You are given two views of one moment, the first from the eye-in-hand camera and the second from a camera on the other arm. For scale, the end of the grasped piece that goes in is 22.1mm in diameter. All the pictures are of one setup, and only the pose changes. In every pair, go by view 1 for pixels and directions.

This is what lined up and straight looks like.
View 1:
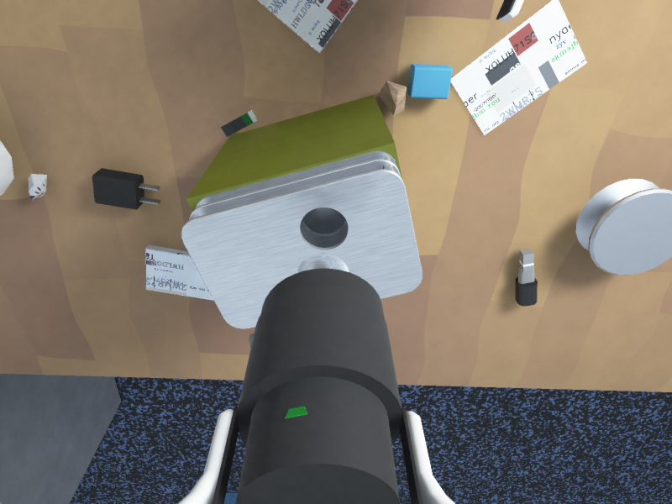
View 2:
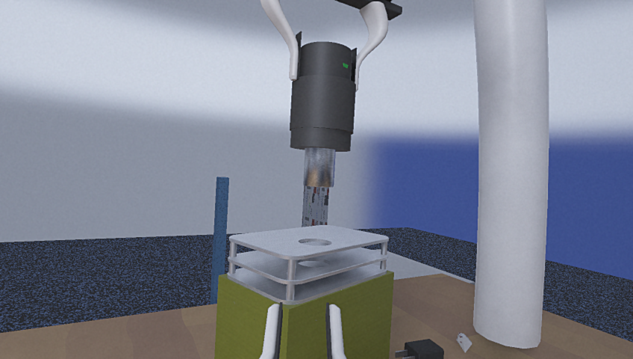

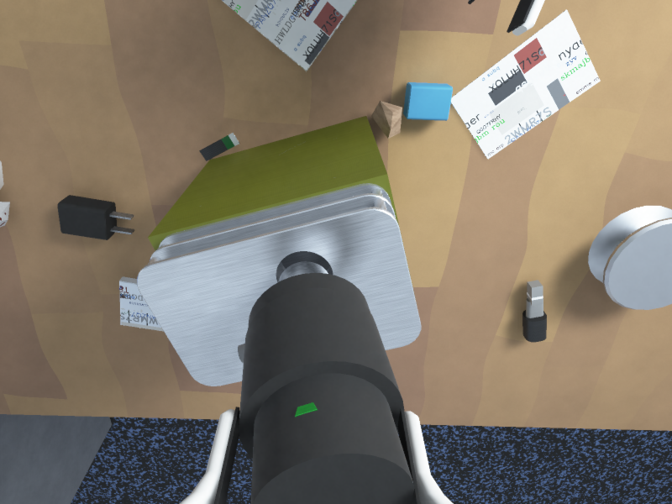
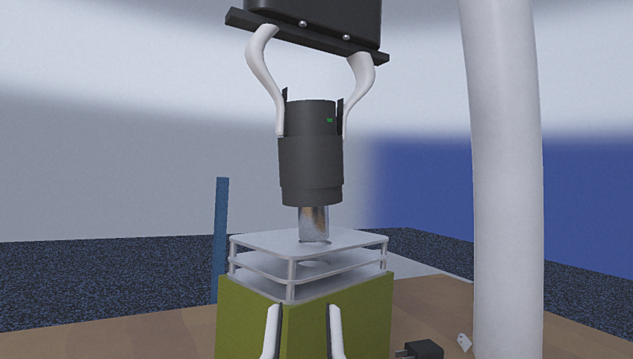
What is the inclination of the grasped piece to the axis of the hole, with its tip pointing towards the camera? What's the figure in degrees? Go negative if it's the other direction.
-2

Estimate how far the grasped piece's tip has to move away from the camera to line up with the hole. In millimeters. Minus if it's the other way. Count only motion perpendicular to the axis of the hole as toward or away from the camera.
-1.9

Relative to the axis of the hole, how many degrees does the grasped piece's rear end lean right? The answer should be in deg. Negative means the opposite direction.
7

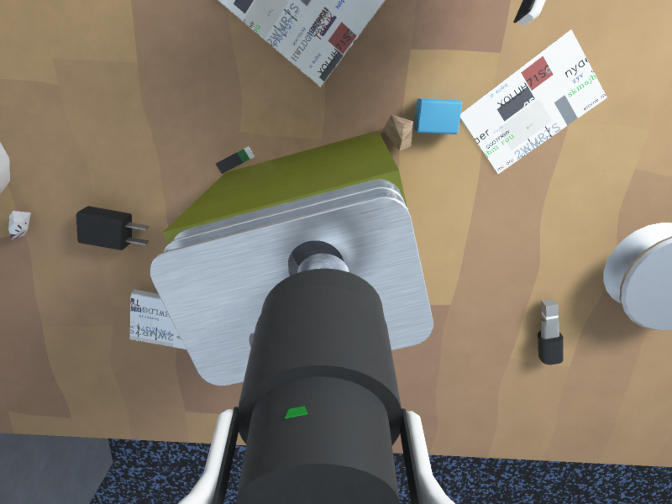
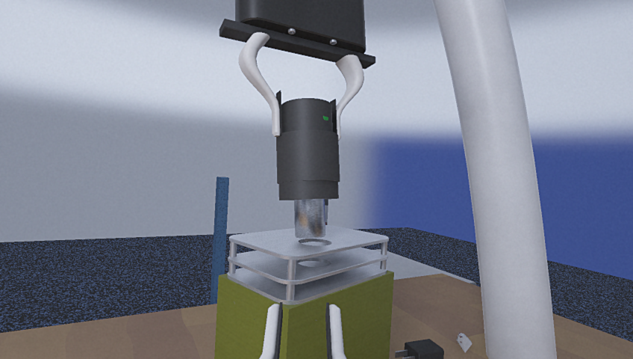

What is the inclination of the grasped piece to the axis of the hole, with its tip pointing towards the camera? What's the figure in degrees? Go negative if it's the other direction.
7

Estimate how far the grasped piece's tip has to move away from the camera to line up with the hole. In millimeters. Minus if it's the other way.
-1.5

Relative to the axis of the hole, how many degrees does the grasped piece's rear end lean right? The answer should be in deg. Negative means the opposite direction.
2

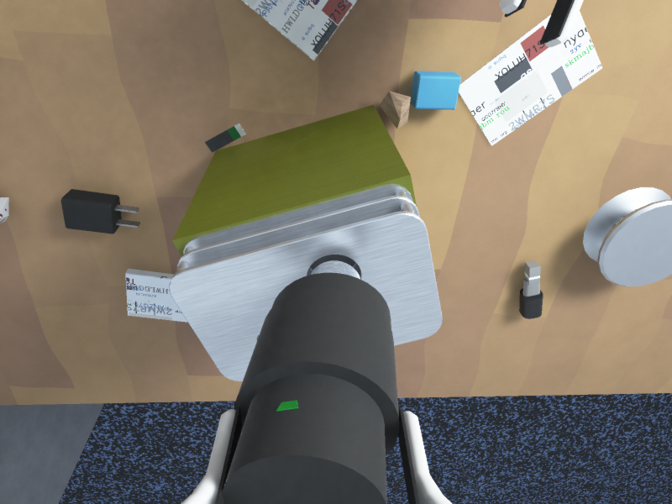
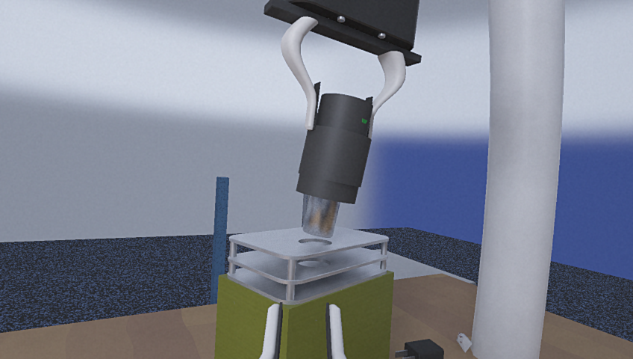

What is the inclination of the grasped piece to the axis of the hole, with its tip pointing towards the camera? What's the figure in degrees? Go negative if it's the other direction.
-6

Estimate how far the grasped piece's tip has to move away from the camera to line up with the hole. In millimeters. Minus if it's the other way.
2.4

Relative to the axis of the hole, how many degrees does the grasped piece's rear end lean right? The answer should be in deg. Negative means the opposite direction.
-7

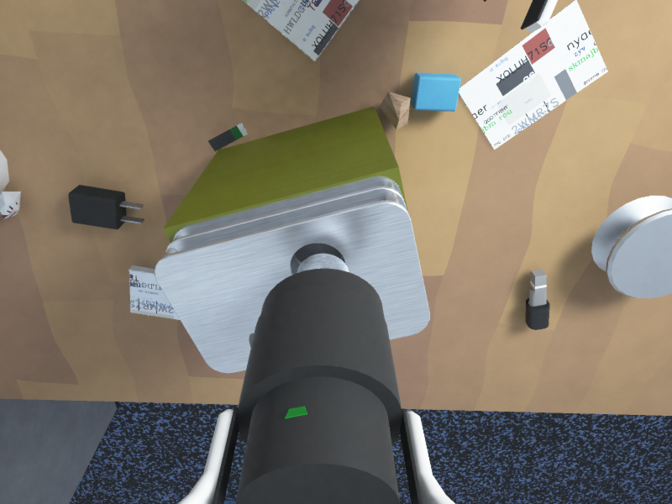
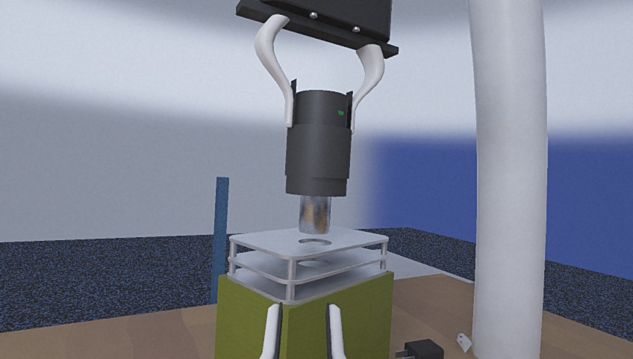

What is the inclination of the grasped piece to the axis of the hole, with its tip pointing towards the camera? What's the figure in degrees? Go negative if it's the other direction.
0

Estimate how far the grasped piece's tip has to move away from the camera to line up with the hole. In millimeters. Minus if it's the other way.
1.4

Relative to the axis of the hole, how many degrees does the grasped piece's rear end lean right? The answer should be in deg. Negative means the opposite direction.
0

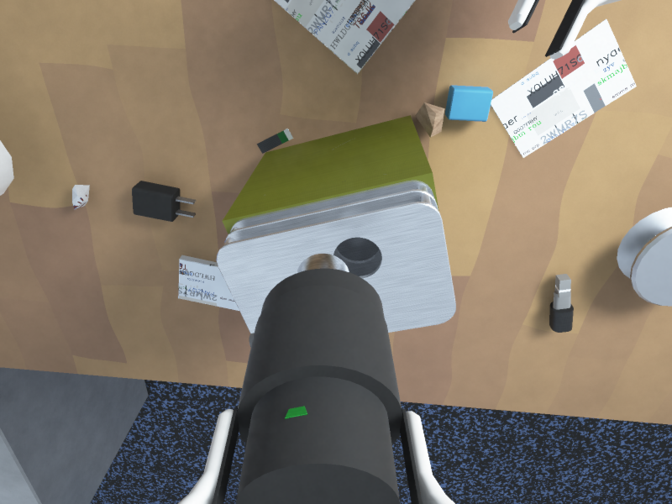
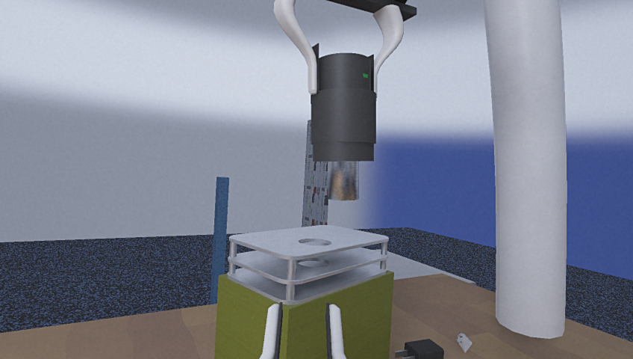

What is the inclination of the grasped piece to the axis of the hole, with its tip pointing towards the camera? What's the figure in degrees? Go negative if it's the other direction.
0

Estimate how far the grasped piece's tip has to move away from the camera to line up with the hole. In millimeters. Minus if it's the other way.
10.9

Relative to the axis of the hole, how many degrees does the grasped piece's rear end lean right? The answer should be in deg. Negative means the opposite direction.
4
